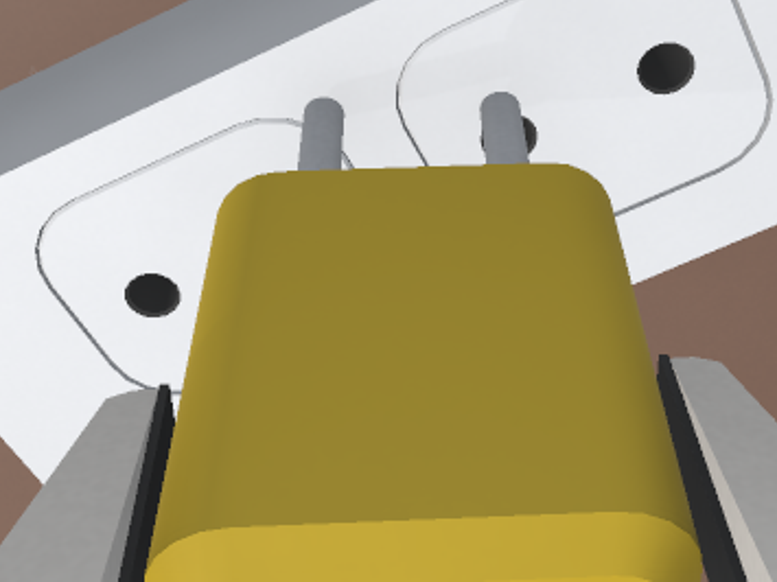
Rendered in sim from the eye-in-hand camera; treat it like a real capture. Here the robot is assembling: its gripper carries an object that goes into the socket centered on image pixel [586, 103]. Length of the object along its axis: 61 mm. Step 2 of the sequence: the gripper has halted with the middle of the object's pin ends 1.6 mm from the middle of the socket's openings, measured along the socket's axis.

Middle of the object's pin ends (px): (412, 108)
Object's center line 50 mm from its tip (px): (422, 490)
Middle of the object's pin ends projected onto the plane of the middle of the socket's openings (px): (411, 101)
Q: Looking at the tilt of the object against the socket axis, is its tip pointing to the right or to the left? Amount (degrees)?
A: Right, 2 degrees
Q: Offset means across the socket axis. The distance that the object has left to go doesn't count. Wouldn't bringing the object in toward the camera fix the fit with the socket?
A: No
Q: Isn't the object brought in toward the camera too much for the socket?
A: Yes
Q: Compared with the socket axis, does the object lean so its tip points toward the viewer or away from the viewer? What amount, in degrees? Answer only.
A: Toward, 4 degrees
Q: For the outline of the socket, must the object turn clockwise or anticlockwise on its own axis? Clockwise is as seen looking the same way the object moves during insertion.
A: Anticlockwise
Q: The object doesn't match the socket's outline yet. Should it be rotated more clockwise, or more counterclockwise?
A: It should be rotated more counterclockwise.
